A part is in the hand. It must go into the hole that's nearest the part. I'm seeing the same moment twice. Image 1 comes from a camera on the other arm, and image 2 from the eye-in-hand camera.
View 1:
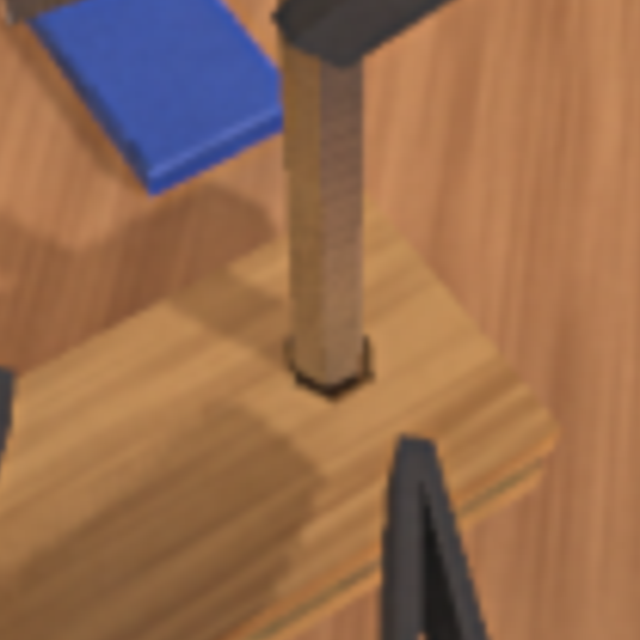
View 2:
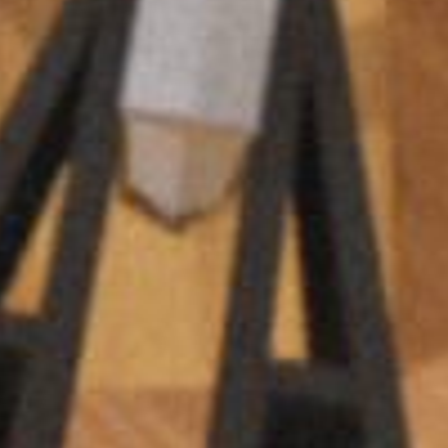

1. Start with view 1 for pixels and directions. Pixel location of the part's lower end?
(328, 356)
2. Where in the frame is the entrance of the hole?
(328, 360)
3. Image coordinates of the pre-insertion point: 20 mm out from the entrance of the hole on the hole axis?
(347, 242)
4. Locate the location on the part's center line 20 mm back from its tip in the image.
(326, 231)
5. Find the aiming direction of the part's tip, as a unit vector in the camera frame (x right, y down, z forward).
[0.08, 0.59, 0.81]
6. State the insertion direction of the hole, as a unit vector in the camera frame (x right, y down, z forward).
[0.00, 0.56, 0.83]
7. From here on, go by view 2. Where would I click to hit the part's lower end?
(181, 165)
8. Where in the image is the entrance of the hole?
(179, 165)
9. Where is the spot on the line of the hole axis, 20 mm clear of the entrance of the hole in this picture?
(157, 153)
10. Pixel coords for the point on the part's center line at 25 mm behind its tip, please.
(187, 127)
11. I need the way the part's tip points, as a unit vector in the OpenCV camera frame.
[0.00, 0.27, 0.96]
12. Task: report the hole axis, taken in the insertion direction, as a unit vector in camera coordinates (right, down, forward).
[0.08, 0.22, 0.97]
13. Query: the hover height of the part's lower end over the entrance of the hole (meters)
0.000
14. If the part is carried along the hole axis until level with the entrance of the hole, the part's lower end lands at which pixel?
(181, 166)
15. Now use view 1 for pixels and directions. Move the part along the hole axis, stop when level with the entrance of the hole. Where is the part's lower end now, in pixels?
(328, 358)
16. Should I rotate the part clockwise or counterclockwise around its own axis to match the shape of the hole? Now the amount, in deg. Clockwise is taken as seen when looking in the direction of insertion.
10 degrees counterclockwise
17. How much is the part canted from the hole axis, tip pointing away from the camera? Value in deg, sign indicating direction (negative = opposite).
-1
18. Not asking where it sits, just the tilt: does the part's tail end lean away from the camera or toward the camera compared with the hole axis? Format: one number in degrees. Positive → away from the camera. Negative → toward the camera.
1
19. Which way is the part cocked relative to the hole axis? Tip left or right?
right
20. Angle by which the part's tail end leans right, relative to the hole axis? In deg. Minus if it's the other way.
-5
